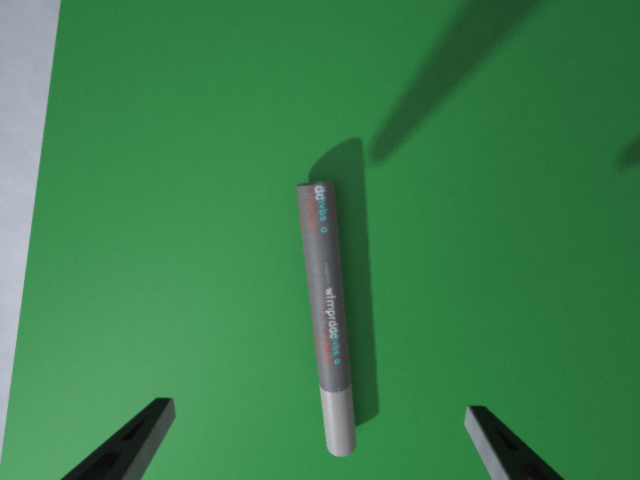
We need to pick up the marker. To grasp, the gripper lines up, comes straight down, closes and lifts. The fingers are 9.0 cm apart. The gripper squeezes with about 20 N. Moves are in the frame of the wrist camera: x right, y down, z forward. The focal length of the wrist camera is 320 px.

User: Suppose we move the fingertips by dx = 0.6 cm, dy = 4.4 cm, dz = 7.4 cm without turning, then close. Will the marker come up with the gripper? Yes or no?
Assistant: Yes

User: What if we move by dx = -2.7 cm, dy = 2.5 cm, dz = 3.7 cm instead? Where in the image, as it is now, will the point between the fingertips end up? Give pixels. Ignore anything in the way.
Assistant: [255, 422]
